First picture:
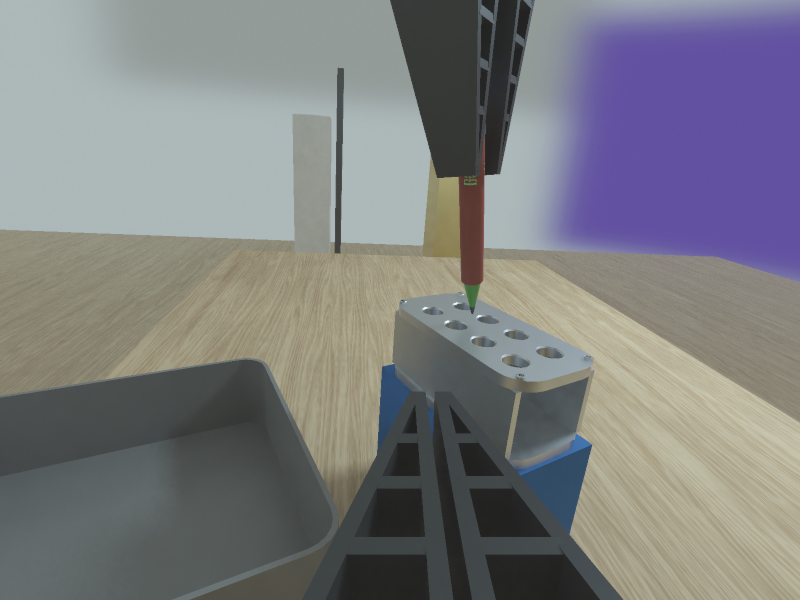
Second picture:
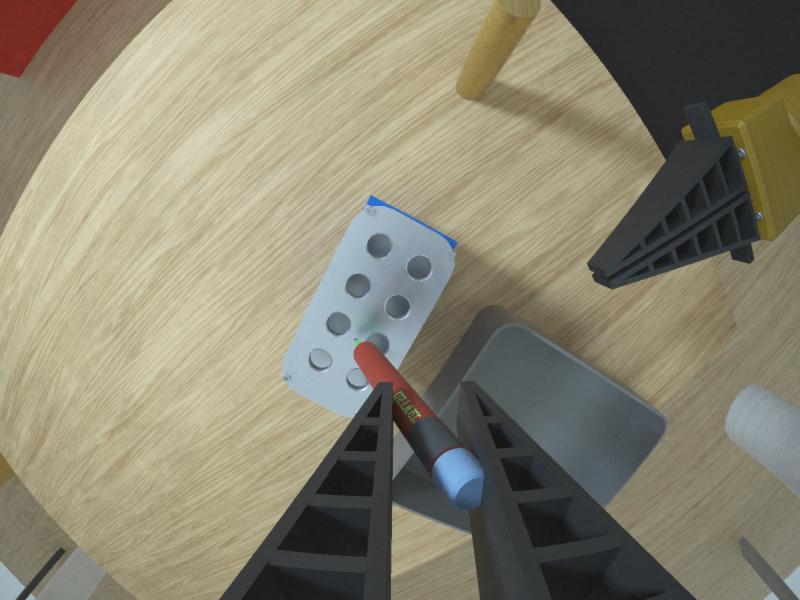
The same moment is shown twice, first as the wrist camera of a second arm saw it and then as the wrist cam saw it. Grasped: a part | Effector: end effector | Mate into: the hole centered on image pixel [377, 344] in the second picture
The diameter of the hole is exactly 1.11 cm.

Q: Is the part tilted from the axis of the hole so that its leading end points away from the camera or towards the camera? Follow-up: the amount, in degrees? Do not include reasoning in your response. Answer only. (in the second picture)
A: away, 5°
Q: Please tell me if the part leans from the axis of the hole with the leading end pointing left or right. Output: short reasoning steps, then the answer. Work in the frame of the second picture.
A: Leading end at [355, 339]
50 mm back along its center line: [386, 381]
If it were straight, that would be at [339, 384]
The difference has a component of 44.9 px right
At about 2.96 px/mm, that's 44.9 / 2.96 = 15.2 mm
Its back end leans asin(15.2 / 50) = 18° that way, so its leading end points left
Final answer: left
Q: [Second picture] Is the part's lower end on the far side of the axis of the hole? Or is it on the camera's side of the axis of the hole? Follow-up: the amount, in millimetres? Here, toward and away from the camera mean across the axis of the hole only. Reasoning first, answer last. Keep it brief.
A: The second picture: leading end at [355, 339], hole at [377, 344]
The first picture: leading end at [472, 313], hole at [456, 324]
Let g be the gap along the axis, d the offset away from the second picture's camera, and s the offset to the right in the second picture
s ≈ -10.3 mm
In the second picture it looks -0.7 mm out along the axis: 0.32 g + 0.94 d + 0.08 s = -0.7
In the first picture it looks 6.7 mm out along the axis: 0.93 g + 0.23 d - 0.3 s = 6.7
Solving: g = 4.2 mm, d = -1.3 mm
Final answer: camera's side, 1.3 mm
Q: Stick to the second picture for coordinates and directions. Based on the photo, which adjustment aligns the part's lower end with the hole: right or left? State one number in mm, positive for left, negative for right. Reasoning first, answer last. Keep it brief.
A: Leading end at [355, 339], hole at [377, 344]
Gap along the axis ≈ 4.2 mm
Pushed straight in, it lands at [356, 336]
Its miss has a component of 22.1 px left
Scale that way ≈ 2.14 px/mm
Offset = 22.1 / 2.14 = 10.3 mm
Final answer: -10.3
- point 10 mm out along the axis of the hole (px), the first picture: [458, 306]
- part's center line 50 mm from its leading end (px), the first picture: [471, 223]
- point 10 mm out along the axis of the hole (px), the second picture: [375, 352]
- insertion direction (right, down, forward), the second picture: [0.00, -0.21, 0.98]
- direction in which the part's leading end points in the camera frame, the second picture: [-0.32, -0.19, 0.93]
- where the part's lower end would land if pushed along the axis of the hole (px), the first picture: [471, 321]
